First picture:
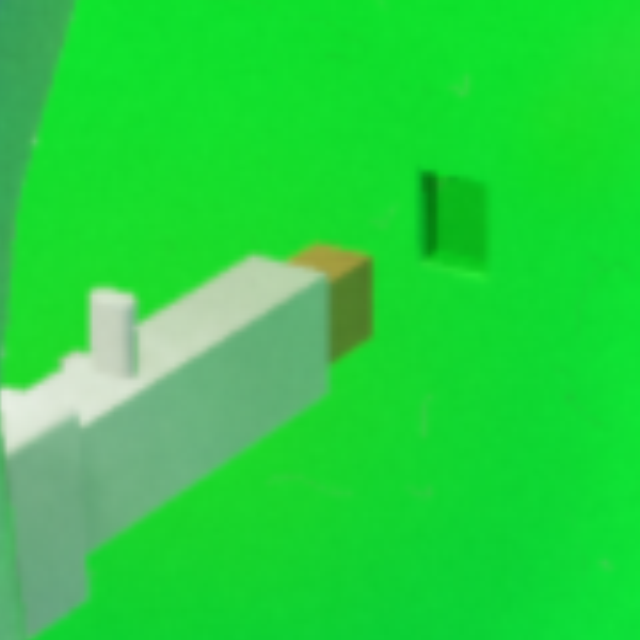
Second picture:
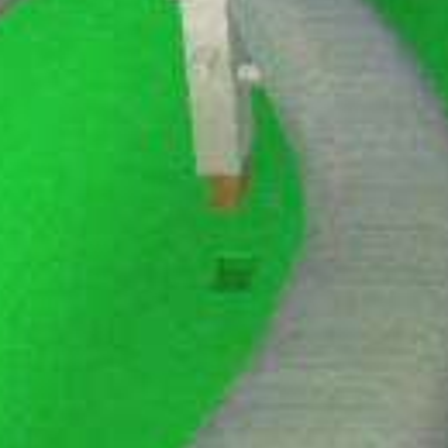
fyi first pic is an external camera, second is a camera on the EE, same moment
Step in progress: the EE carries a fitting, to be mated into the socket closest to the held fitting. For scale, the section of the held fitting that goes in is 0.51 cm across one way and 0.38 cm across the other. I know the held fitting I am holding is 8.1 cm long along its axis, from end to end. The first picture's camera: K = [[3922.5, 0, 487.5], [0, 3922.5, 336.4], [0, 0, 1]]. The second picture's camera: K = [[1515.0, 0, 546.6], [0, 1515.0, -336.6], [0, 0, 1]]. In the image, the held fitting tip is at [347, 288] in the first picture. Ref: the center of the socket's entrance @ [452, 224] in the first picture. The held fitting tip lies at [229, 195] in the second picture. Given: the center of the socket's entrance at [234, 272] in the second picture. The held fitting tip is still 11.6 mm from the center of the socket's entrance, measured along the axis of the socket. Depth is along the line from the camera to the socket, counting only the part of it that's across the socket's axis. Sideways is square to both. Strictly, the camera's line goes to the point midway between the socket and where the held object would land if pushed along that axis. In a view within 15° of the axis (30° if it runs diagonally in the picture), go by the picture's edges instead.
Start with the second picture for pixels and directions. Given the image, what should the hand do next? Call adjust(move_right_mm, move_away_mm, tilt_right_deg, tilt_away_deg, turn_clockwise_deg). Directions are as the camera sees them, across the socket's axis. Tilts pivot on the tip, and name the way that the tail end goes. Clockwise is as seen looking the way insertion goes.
adjust(-0.3, 0.1, 0, 0, 0)
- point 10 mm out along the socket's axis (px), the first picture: [365, 280]
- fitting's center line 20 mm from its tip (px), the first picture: [151, 413]
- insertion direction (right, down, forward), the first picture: [0.51, -0.35, 0.79]
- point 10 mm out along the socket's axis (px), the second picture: [228, 206]
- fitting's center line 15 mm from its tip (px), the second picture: [220, 90]
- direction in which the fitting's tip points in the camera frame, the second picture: [0.00, 0.94, 0.34]
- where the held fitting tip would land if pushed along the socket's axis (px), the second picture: [236, 272]
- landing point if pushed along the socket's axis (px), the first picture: [448, 224]
